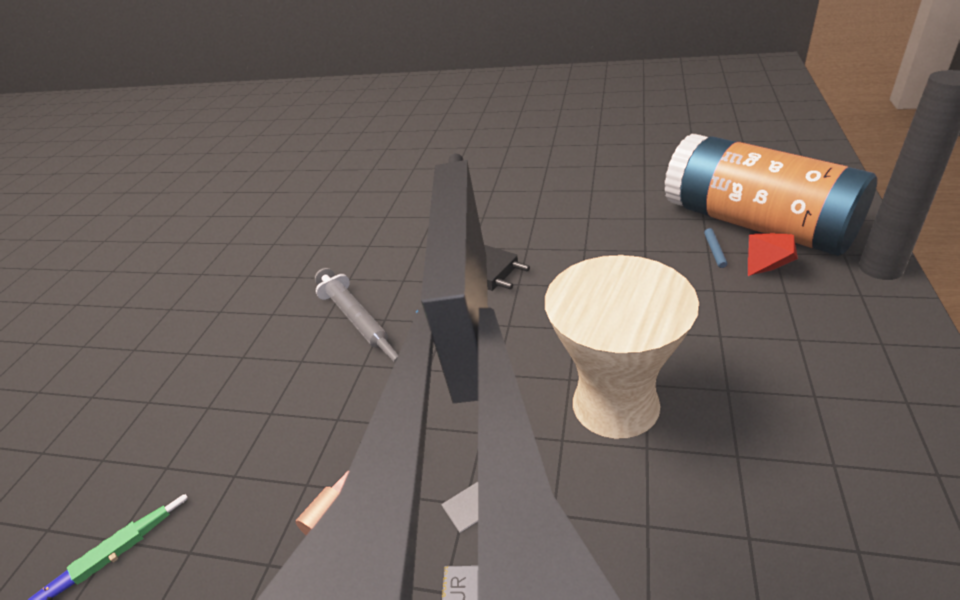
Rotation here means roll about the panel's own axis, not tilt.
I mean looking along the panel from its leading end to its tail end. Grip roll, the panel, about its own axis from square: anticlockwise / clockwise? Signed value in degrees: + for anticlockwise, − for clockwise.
-10

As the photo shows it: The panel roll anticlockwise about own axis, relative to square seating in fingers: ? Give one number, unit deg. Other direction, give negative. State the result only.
10

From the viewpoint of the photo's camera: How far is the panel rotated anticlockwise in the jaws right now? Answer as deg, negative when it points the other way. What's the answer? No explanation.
10
